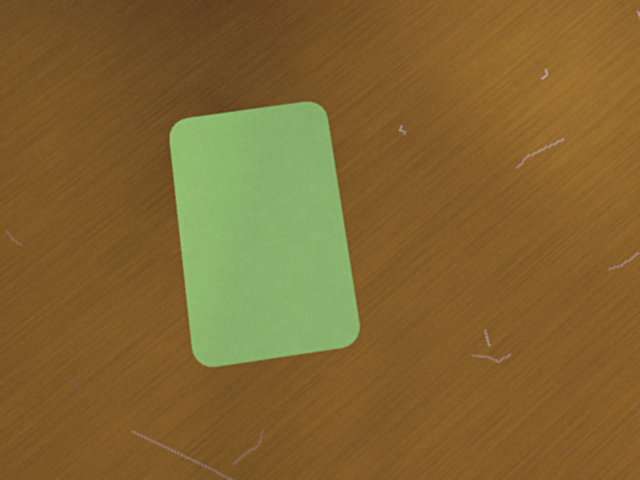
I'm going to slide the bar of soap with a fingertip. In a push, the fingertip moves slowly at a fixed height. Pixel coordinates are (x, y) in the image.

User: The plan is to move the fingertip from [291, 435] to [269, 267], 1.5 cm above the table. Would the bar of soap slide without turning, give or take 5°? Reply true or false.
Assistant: true
